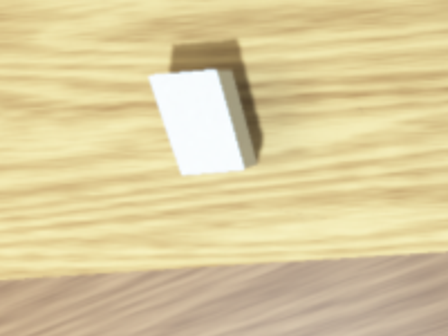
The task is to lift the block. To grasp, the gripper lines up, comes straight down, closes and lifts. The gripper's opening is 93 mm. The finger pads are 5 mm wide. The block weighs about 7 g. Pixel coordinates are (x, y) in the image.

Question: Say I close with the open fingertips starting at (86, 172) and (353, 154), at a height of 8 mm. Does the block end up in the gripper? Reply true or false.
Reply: true
